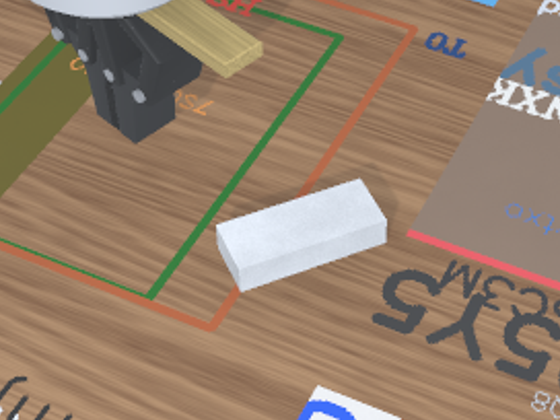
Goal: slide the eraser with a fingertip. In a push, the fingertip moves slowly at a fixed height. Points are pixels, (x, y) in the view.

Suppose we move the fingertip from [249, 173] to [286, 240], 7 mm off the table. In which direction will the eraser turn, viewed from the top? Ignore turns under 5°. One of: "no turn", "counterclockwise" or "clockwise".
counterclockwise
